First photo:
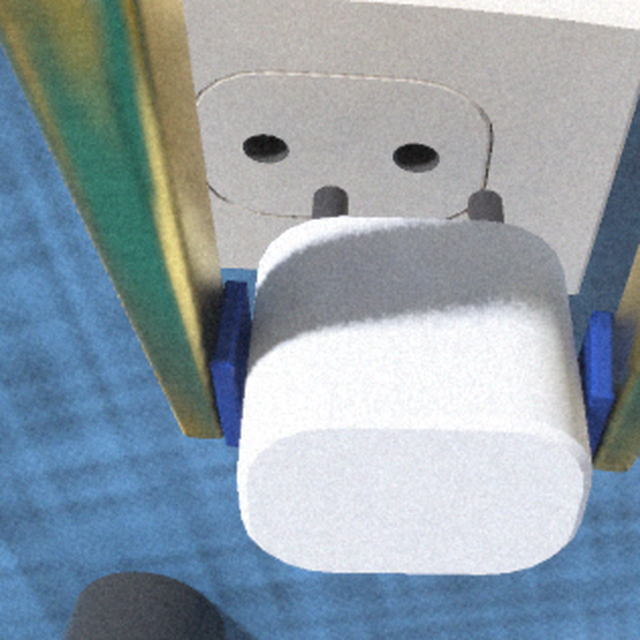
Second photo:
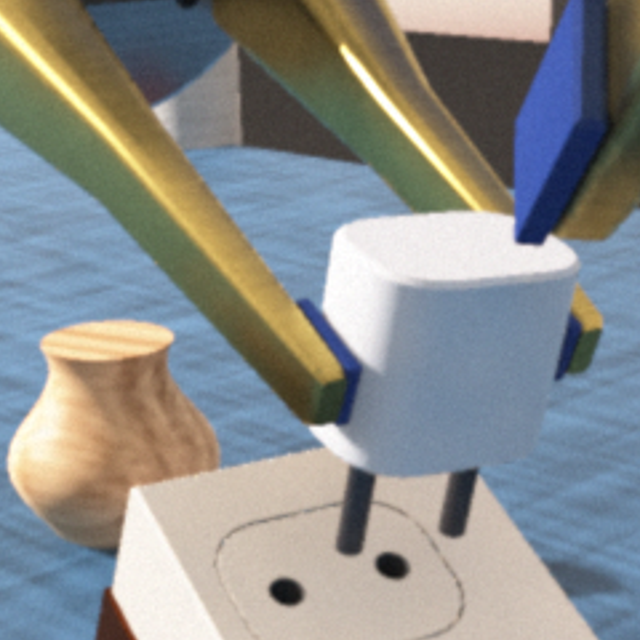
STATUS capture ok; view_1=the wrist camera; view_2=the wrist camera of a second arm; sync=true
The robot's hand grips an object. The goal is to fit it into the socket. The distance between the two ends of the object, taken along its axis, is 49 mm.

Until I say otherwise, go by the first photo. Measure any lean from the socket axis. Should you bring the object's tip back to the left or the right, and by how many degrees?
The right, 3.3°

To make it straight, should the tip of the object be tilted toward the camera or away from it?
The tip should be tilted 15.8° toward the camera.

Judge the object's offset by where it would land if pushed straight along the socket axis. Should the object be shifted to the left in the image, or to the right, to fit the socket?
It should be shifted to the left.
